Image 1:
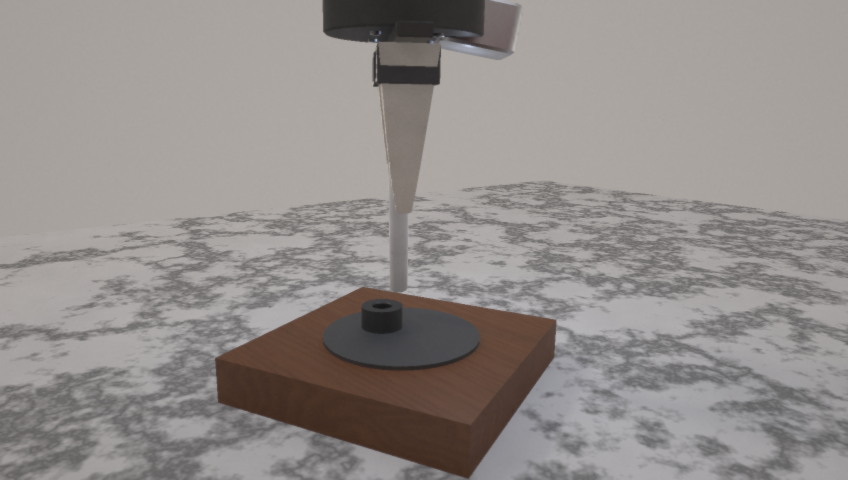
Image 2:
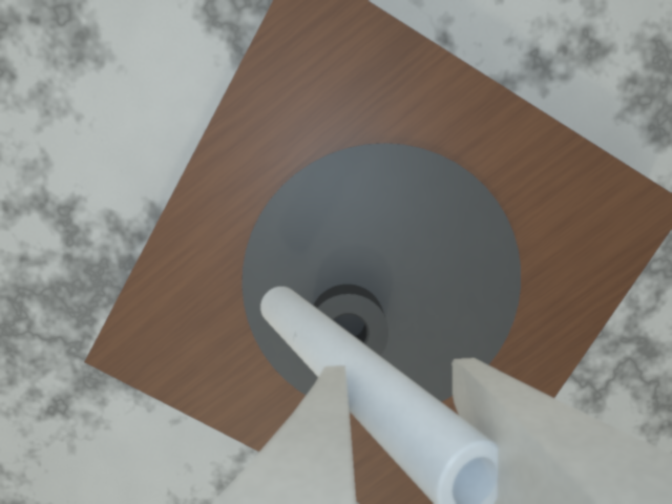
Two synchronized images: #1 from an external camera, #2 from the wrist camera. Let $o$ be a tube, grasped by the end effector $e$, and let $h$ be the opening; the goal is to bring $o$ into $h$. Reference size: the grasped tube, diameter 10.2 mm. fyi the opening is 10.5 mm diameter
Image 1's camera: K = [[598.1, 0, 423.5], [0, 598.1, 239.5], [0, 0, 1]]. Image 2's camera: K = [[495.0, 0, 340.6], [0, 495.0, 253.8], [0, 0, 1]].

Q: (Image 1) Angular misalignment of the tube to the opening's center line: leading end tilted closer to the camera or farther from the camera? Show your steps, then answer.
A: If it were straight, the tube would be seen about 73° from end-on
It's seen about 50° from end-on
Its back end leans 73 - 50 = 23° closer to the camera, so its leading end points farther from the camera
Answer: Farther
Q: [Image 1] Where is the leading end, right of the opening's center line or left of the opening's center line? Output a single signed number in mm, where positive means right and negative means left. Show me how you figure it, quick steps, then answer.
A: Leading end at x=398, y=286, opening at x=382, y=305
Gap along the axis ≈ 4.8 mm
Pushed straight in, it lands at x=398, y=294
Its miss has a component of 16.5 px right
Scale that way ≈ 1.8 px/mm
Offset = 16.5 / 1.8 = 9.2 mm
Answer: 9.2
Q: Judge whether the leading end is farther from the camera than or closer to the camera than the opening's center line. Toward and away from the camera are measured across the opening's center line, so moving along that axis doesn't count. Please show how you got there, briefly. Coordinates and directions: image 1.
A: Image 1: leading end at x=398, y=286, opening at x=382, y=305
Image 2: leading end at x=279, y=305, opening at x=348, y=333
Let g be the gap along the axis, d the offset away from image 1's camera, and s the offset to the right in image 1
s ≈ 9.2 mm
In image 1 it looks 10.4 mm out along the axis: 0.95 g + 0.32 d = 10.4
In image 2 it looks -17.0 mm across the axis (right is positive): -0.99 d + 0.11 s = -17.0
Solving: g = 4.8 mm, d = 18.2 mm
Answer: Farther
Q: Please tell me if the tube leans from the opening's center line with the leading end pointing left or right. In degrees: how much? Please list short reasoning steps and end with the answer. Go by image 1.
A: Leading end at x=398, y=286
30 mm back along its center line: x=398, y=244
If it were straight, that would be at x=399, y=235
The difference has a component of 0.5 px left
At about 1.82 px/mm, that's 0.5 / 1.82 = 0.3 mm
Its back end leans asin(0.3 / 30) = 1° that way, so its leading end points right
Answer: 1 deg right
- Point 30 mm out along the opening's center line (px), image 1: x=382, y=251
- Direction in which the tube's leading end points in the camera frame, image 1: [-0.02, 0.82, 0.58]
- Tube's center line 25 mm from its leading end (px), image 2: x=313, y=336
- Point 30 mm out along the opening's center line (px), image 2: x=352, y=379
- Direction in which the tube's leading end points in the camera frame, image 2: [-0.40, -0.17, 0.90]
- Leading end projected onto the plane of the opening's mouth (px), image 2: x=281, y=300
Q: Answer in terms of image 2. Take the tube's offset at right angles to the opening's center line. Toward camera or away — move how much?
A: 7.2 mm away from the camera.
